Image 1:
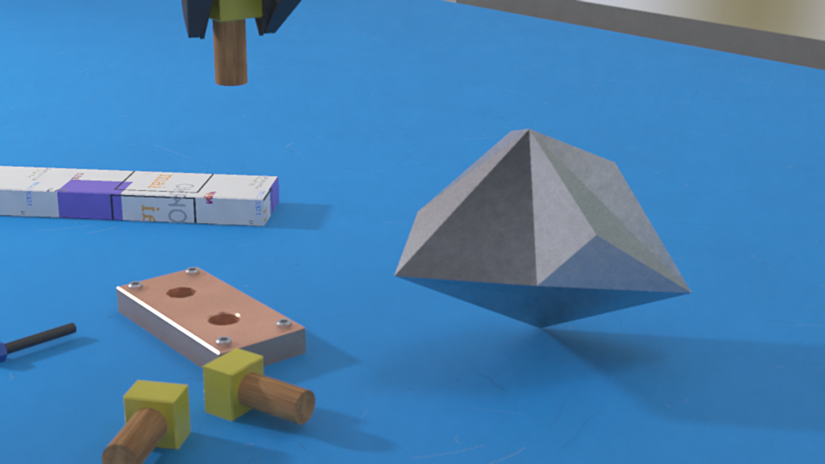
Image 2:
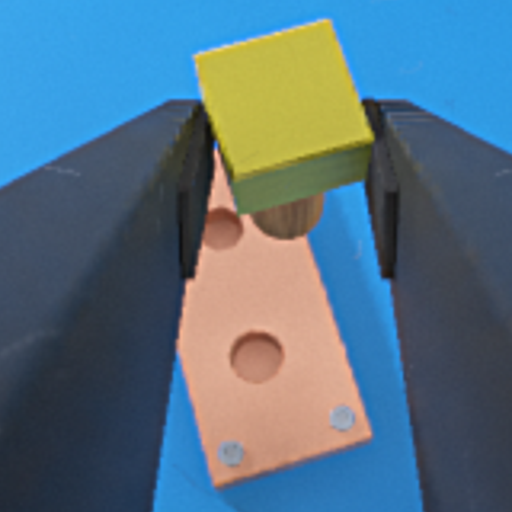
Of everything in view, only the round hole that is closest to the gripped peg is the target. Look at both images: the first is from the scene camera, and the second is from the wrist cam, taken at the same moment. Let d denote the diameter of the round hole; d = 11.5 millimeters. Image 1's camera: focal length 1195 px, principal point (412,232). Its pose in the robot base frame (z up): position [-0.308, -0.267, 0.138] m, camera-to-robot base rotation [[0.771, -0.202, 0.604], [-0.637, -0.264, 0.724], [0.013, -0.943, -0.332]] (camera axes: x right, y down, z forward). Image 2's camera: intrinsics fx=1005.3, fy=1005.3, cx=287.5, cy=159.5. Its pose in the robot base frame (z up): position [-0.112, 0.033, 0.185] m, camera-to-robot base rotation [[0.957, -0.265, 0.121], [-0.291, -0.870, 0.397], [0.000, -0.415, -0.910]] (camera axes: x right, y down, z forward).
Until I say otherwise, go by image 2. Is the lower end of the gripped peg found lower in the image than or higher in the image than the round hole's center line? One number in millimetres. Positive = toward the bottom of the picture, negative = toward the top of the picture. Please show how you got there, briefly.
Lower end at (285,203), round hole at (257,355)
Gap along the axis ≈ 87.2 mm
Pushed straight in, it lands at (286,349)
Its miss has a component of 5.8 px toward the top of the picture
Scale that way ≈ 4.4 px/mm
Offset = 5.8 / 4.4 = 1.3 mm
=> -1.3

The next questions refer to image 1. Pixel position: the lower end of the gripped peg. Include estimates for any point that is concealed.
(231,82)

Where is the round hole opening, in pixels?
(223,318)

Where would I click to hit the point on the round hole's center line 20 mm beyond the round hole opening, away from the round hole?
(221,267)

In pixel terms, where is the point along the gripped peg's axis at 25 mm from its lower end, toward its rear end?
(228,9)

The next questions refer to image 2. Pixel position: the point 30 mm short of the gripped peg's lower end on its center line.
(283,115)

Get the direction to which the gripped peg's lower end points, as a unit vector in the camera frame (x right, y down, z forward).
[0.01, 0.39, 0.92]

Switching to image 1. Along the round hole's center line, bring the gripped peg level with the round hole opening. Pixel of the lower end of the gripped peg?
(240,314)

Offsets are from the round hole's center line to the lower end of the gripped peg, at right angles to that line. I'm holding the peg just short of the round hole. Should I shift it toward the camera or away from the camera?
I should shift it toward the camera.

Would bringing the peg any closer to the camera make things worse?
No
